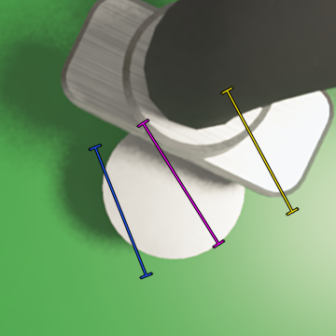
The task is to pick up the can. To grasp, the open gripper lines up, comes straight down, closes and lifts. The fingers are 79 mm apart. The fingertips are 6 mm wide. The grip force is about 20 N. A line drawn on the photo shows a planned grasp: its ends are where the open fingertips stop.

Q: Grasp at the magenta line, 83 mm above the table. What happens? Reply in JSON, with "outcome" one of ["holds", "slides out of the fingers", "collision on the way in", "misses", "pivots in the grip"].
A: {"outcome": "holds"}
